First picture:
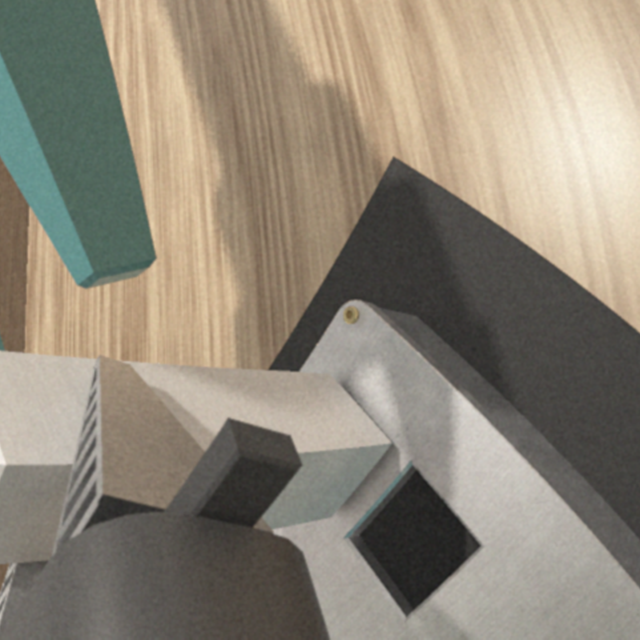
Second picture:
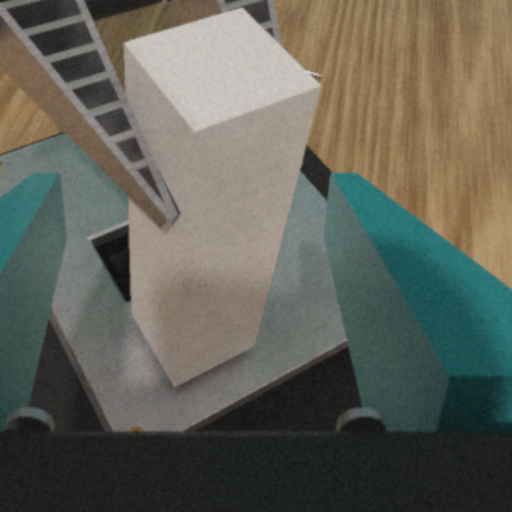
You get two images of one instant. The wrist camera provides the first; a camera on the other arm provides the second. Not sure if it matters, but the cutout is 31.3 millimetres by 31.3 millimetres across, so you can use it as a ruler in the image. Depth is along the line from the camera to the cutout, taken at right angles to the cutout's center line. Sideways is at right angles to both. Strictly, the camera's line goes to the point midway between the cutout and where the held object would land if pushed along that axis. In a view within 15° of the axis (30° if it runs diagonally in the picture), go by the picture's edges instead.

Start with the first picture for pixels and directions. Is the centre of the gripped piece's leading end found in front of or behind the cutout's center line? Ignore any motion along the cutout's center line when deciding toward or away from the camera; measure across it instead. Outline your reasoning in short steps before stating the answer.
The first picture: tip at [333, 445], cutout at [409, 543]
The second picture: tip at [192, 331], cutout at [145, 252]
Let g be the gap along the axis, d the offset away from the first picture's camera, and s the offset downward in the first picture
s ≈ -32.4 mm
In the first picture it looks 13.8 mm out along the axis: 0.5 g + 0.85 d + 0.15 s = 13.8
In the second picture it looks -27.7 mm out along the axis: 0.58 g - 0.13 d + 0.81 s = -27.7
Solving: g = 2.1 mm, d = 20.7 mm
Answer: behind
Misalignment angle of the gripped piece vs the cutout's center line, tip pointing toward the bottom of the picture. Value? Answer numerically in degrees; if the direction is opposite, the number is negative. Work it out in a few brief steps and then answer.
Tip at [333, 445]
50 mm back along its center line: [213, 454]
If it were straight, that would be at [215, 451]
The difference has a component of 2.2 px toward the bottom of the picture
At about 3.97 px/mm, that's 2.2 / 3.97 = 0.6 mm
Its tail end leans asin(0.6 / 50) = 1° that way, so its tip points toward the top of the picture
Answer: -1
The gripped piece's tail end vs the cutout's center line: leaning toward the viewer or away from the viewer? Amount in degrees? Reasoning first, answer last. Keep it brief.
If it were straight, the gripped piece would be seen about 36° from end-on
It's seen about 37° from end-on
Its tail end leans 37 - 36 = 1° away from the viewer, so its tip points toward the viewer
Answer: away, 1°
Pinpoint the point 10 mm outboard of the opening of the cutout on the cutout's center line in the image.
[391, 549]
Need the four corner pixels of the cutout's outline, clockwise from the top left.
[410, 464], [480, 546], [404, 618], [346, 538]
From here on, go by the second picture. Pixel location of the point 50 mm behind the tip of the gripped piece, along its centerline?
[201, 244]
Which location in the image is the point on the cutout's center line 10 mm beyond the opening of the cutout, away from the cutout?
[144, 236]
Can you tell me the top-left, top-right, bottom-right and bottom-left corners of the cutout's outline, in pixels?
[89, 238], [162, 208], [201, 266], [126, 300]
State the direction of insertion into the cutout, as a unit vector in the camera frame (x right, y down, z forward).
[-0.04, 0.64, 0.77]
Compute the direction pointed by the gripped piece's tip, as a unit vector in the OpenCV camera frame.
[-0.06, 0.64, 0.76]
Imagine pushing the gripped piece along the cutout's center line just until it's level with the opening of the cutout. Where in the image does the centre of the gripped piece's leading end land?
[191, 334]
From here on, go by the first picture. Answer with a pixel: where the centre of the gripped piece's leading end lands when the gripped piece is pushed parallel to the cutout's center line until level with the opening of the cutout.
[337, 445]
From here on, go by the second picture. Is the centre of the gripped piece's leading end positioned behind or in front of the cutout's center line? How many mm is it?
in front, 34.5 mm
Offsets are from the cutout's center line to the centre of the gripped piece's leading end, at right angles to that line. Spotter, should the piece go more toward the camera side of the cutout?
No
